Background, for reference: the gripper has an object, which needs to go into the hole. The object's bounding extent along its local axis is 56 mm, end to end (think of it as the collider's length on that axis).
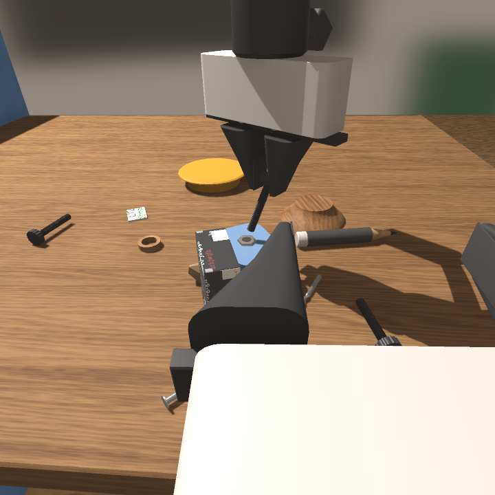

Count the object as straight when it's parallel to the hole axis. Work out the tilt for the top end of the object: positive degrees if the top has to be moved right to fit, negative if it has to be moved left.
-20.4°
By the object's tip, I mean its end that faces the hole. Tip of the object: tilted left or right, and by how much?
Left by 20.4°
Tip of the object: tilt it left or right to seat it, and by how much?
Right by 20.4°
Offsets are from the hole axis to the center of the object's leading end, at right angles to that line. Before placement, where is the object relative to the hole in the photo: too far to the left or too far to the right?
It's too far to the right.
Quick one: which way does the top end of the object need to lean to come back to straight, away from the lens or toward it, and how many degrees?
Toward the lens, 4.7°
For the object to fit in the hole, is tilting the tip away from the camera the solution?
Yes
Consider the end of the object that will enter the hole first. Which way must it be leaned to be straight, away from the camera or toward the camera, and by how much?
Away from the camera, 4.7°
